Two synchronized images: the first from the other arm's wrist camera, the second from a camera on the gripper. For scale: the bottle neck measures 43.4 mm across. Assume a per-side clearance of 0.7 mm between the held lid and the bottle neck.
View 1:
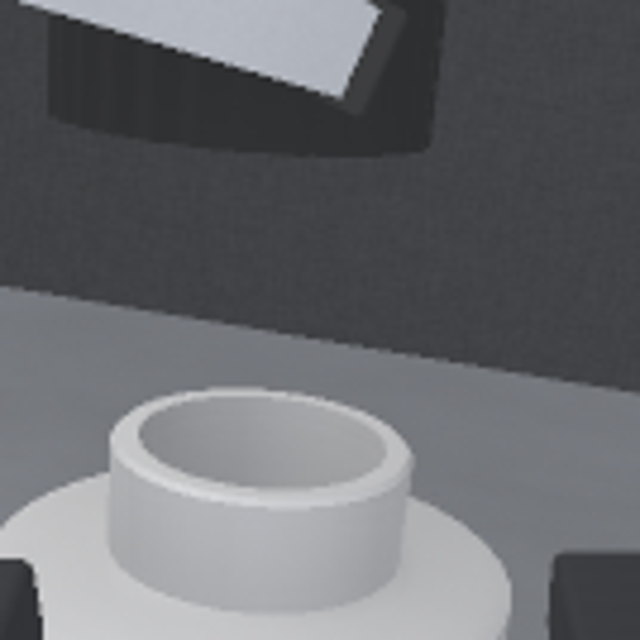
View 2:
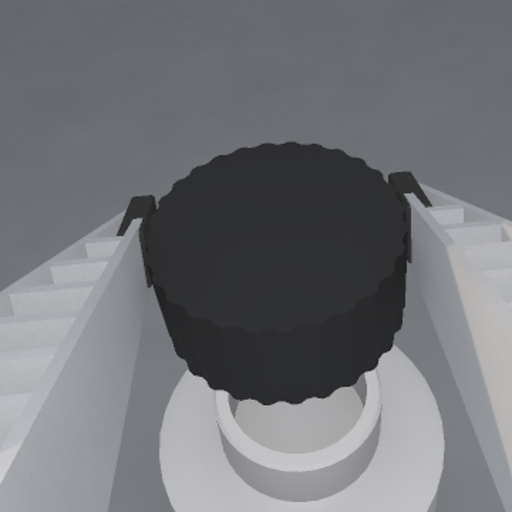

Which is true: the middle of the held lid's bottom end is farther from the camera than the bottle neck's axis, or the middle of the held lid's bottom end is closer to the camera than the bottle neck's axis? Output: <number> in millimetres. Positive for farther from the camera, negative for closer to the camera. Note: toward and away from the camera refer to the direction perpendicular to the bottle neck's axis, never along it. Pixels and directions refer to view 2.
-6.0
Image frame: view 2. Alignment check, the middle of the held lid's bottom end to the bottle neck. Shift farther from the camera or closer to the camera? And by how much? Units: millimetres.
6.0 mm farther
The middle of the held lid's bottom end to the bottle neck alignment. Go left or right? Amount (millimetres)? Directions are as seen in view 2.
1.1 mm right
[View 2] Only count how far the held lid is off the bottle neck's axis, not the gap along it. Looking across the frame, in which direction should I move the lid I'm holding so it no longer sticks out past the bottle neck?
To the right.
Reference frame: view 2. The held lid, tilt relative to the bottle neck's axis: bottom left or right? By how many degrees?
1.9° right
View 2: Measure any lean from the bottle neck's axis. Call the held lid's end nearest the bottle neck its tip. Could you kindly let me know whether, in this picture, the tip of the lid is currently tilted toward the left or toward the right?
The tip is tilted toward the right.
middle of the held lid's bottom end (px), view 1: (241, 126)
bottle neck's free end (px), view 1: (263, 438)
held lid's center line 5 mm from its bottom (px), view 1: (244, 86)
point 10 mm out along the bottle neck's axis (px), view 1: (268, 372)
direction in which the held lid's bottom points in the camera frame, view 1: [-0.10, 0.92, 0.37]
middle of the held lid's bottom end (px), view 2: (284, 297)
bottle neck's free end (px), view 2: (297, 387)
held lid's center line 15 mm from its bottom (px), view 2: (277, 248)
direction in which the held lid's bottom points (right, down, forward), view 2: [0.09, 0.76, 0.65]
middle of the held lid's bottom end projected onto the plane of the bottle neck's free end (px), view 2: (294, 408)
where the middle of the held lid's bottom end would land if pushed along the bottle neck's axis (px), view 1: (222, 433)
